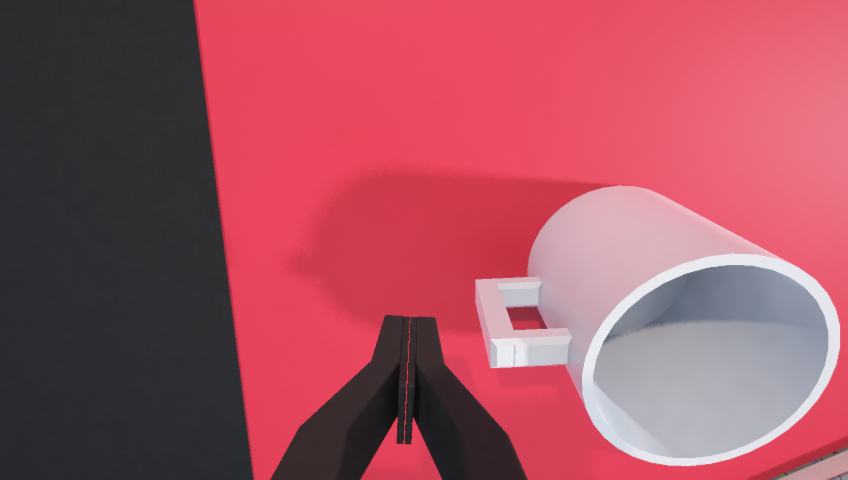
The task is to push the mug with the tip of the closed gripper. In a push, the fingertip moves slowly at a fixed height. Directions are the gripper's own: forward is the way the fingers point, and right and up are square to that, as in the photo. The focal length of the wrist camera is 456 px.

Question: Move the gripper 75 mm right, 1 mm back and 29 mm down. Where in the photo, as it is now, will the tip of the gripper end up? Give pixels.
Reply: (614, 419)

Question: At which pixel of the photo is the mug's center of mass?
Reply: (627, 300)

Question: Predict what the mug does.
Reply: It slides, and turns counterclockwise by about 25° (seen from above).

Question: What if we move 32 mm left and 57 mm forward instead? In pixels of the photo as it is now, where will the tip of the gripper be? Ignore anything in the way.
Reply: (341, 263)

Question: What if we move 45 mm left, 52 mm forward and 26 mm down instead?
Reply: (312, 317)
